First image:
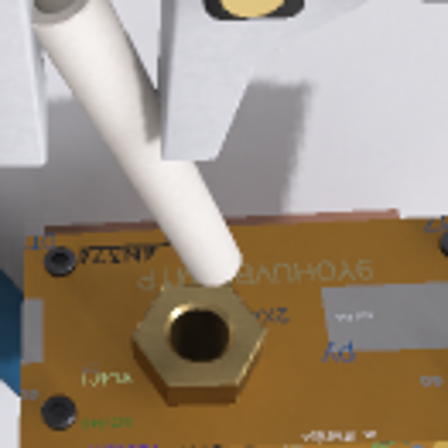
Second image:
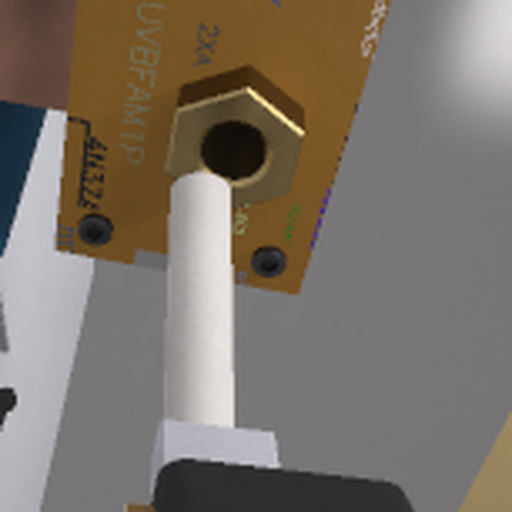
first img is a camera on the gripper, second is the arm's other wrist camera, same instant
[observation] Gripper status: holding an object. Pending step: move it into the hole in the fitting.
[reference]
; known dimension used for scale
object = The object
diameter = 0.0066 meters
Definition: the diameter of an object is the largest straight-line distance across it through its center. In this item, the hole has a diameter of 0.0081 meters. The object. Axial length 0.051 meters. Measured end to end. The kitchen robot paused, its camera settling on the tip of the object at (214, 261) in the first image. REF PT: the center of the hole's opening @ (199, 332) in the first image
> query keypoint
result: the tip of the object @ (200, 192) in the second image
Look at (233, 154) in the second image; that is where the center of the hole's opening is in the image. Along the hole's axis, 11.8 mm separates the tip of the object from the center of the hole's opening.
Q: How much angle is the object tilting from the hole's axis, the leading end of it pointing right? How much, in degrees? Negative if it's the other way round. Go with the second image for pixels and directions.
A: -5

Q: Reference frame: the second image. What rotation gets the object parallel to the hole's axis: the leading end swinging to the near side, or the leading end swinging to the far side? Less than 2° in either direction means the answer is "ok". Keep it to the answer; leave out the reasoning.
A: Far side

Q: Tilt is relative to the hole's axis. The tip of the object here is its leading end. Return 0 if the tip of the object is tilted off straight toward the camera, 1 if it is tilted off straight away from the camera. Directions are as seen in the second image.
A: 0

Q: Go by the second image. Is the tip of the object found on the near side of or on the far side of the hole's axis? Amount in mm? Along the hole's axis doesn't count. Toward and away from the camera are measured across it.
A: Near side, 1.9 mm

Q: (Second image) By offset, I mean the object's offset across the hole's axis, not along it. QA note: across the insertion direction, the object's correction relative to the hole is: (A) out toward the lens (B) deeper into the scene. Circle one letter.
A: B
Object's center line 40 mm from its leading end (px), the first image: (104, 73)
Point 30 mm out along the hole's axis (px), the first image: (210, 193)
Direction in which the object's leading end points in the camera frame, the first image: [0.38, 0.35, 0.86]
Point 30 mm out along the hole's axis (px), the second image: (217, 318)
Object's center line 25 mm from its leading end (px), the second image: (198, 400)
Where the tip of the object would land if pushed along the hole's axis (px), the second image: (208, 138)
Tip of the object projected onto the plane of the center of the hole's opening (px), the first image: (209, 309)

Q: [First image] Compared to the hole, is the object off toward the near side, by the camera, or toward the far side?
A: Toward the far side, 3.6 mm.
